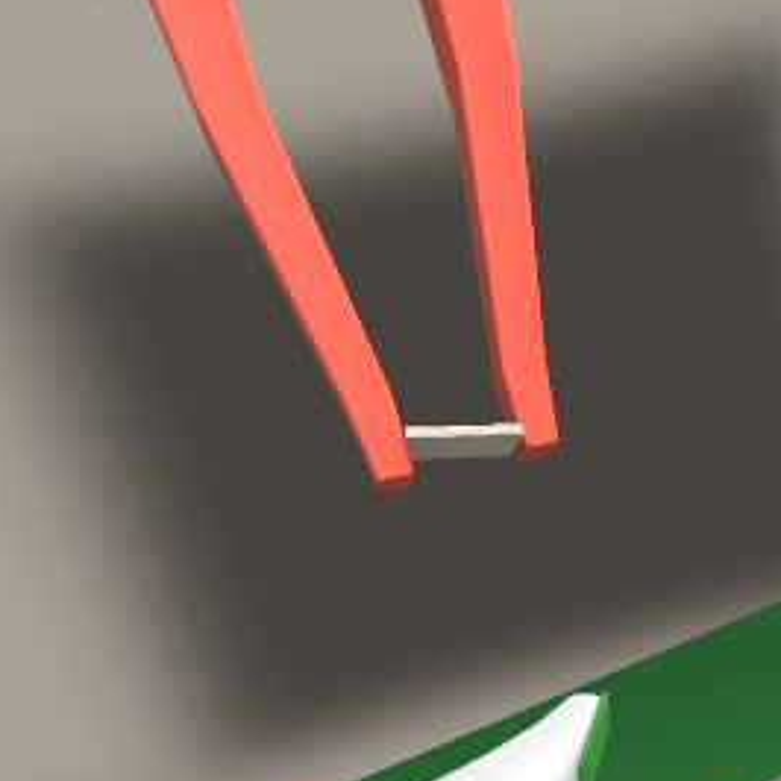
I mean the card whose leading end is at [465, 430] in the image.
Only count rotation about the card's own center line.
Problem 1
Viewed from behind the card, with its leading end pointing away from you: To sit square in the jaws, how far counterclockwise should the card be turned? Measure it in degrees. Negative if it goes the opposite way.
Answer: -10.2
